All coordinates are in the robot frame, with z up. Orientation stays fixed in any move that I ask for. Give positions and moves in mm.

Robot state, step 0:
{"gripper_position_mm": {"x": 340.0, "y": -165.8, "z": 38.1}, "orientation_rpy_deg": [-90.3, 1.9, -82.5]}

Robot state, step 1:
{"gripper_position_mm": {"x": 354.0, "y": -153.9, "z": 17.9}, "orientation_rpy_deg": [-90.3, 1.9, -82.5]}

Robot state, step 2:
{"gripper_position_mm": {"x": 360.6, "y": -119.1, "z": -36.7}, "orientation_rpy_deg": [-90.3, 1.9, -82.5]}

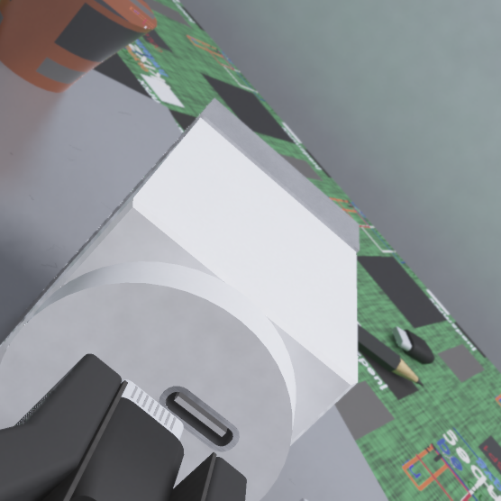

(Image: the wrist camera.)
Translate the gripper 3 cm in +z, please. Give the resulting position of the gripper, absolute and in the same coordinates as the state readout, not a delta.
{"x": 360.6, "y": -119.1, "z": -6.7}
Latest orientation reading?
[-90.3, 1.9, -82.5]
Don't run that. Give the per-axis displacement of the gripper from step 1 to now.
{"x": 6.6, "y": 34.8, "z": -54.6}
